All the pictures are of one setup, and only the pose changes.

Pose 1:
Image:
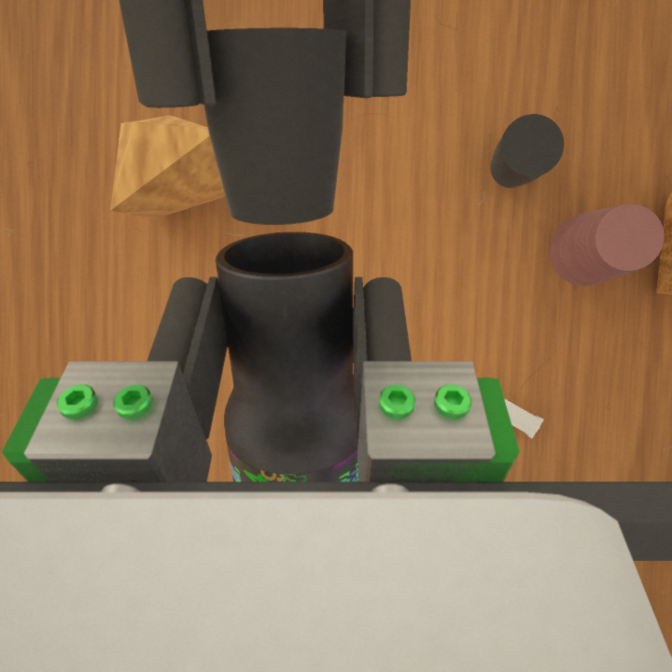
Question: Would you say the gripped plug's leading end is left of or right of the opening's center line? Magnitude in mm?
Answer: 0.1 mm right

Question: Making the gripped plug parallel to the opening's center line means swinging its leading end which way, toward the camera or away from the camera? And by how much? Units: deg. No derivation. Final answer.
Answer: 0 degrees

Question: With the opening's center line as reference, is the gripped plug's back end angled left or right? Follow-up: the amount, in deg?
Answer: 0 degrees

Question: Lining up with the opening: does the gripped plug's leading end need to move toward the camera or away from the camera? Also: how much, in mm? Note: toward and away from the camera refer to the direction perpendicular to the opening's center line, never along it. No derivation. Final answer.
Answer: 0.1 mm away

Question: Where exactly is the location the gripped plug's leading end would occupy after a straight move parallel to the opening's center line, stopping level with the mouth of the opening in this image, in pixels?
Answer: [285, 251]

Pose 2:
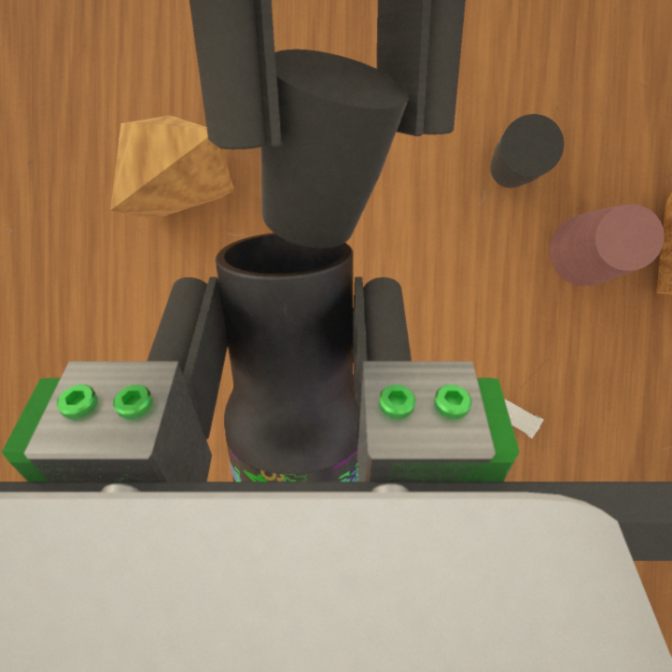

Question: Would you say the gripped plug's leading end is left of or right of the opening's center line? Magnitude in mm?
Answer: 5.3 mm right

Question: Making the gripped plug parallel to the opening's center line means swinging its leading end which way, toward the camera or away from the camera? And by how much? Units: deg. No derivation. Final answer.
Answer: 17 degrees toward

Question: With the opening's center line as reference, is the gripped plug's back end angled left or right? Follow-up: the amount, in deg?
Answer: 13 degrees right

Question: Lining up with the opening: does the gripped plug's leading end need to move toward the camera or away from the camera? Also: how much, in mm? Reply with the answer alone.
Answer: 9.1 mm toward

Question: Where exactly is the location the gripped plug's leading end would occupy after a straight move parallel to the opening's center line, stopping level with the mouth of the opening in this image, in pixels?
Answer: [309, 236]

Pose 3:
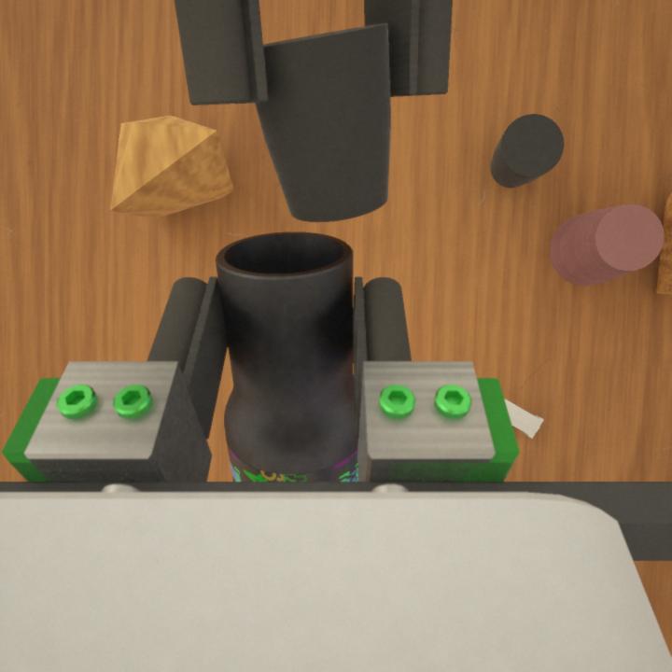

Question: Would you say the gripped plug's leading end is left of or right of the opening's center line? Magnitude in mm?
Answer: 11.4 mm right

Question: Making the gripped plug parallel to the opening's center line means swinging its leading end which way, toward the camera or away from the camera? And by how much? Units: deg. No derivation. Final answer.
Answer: 3 degrees toward

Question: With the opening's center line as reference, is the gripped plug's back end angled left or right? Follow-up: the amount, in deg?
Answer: 8 degrees left

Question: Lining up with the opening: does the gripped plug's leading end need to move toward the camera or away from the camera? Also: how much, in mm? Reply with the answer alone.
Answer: 4.2 mm toward

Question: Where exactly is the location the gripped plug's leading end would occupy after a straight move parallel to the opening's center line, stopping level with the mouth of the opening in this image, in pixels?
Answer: [339, 243]

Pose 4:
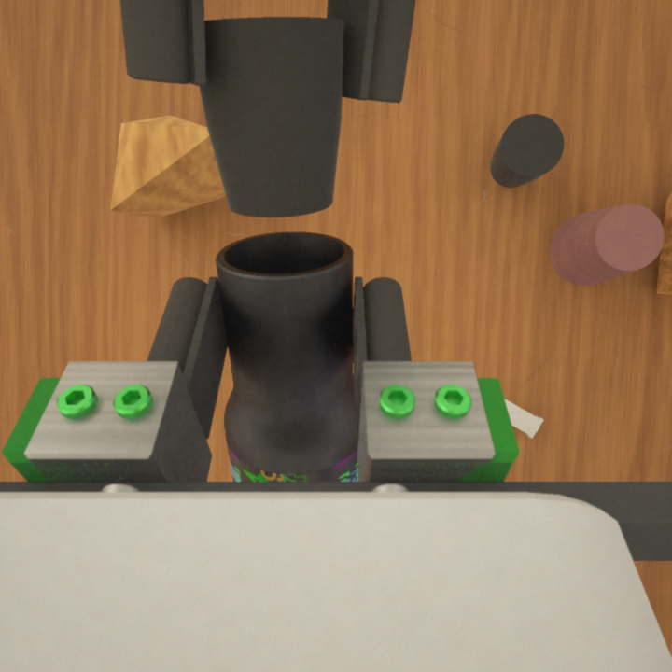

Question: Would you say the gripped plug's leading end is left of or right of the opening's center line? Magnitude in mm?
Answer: 0.0 mm

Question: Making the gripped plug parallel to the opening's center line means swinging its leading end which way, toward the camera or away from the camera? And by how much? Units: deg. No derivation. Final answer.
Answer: 0 degrees

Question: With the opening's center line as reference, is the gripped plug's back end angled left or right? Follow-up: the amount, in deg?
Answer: 0 degrees

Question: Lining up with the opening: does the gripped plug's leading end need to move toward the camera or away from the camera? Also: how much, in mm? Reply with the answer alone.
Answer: 0.1 mm away

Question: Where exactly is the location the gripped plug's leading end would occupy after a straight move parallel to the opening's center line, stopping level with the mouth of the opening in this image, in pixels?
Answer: [284, 251]

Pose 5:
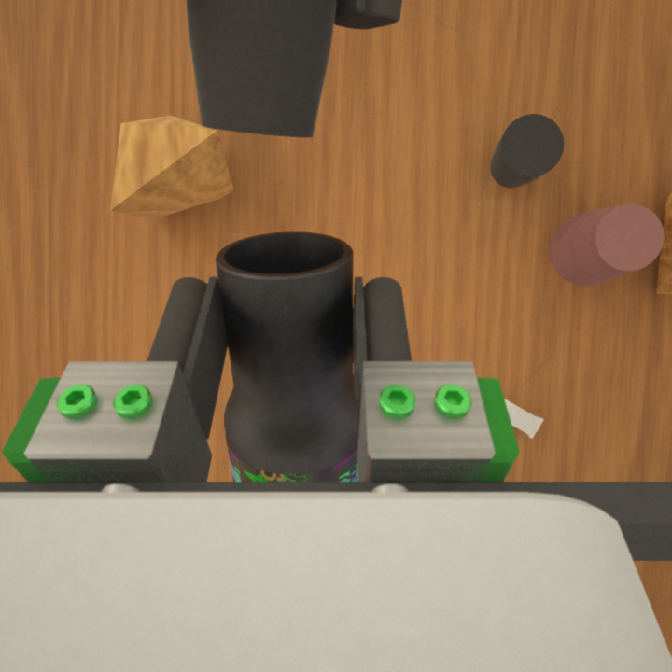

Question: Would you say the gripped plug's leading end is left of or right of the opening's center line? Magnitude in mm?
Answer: 3.2 mm left

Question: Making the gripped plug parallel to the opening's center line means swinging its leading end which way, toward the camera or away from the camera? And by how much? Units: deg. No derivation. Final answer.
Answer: 4 degrees away

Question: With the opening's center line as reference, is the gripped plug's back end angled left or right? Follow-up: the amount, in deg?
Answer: 7 degrees right

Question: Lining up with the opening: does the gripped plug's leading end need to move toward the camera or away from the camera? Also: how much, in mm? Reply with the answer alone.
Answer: 1.6 mm toward

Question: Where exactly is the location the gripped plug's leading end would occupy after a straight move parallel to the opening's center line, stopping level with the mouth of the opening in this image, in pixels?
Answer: [268, 250]

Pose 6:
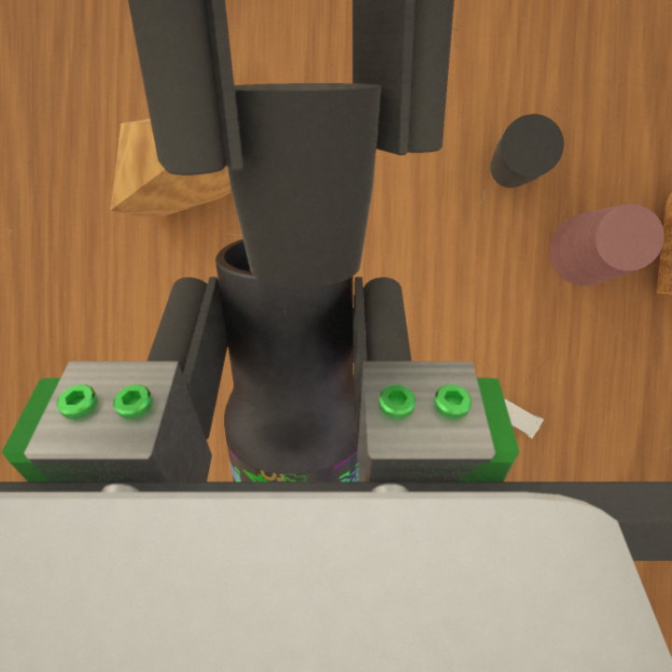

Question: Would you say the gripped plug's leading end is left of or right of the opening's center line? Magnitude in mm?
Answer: 3.9 mm right

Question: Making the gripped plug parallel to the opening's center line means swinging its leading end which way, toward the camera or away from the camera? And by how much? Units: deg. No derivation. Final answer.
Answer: 0 degrees

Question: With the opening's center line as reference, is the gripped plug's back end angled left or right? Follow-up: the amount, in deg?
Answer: 1 degree right

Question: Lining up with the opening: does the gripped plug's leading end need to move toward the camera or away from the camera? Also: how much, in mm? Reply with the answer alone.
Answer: 10.8 mm away

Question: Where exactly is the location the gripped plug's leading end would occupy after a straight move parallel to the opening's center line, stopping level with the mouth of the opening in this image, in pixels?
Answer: [306, 269]

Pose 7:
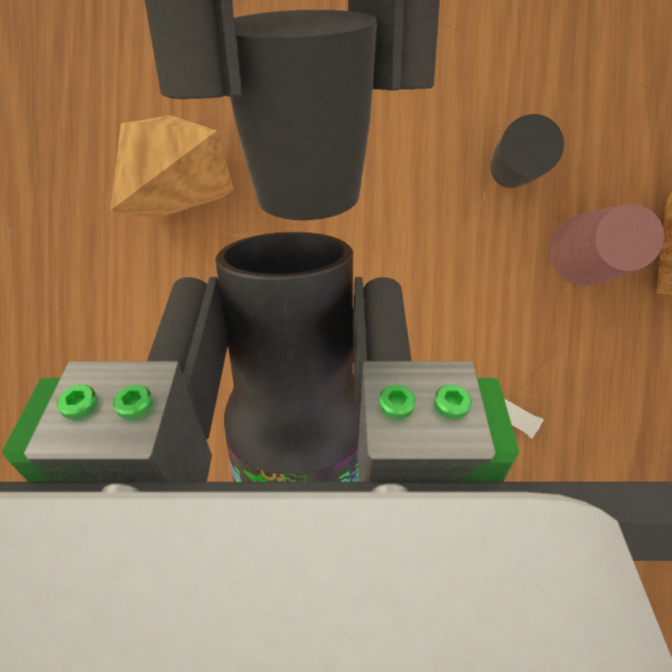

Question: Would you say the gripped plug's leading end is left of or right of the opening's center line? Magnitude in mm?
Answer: 5.5 mm right

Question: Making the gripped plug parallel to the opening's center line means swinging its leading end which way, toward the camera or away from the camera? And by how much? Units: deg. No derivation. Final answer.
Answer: 12 degrees toward

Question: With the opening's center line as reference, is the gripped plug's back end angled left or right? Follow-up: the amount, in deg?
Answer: 2 degrees left

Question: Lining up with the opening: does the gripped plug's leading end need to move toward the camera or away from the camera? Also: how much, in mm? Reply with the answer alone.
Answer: 2.3 mm toward

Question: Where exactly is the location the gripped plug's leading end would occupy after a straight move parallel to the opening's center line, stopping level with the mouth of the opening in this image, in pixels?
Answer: [311, 246]

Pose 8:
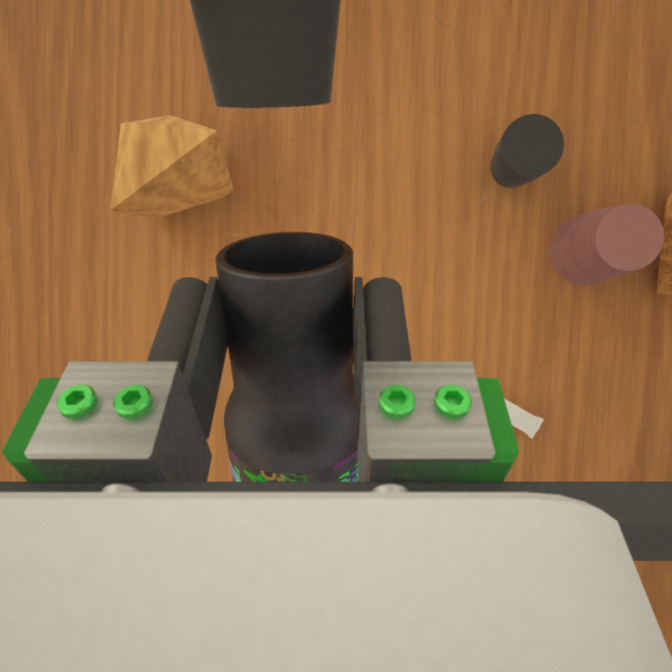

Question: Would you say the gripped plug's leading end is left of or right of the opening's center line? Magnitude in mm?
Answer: 0.0 mm

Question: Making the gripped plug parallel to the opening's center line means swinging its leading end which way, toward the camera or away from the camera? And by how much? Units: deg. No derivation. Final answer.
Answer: 0 degrees

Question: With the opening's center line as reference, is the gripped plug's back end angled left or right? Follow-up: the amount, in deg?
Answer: 0 degrees

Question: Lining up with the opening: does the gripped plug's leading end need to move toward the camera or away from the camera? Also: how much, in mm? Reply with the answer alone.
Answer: 0.0 mm

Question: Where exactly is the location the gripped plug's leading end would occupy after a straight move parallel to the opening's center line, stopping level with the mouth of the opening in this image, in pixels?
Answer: [284, 251]
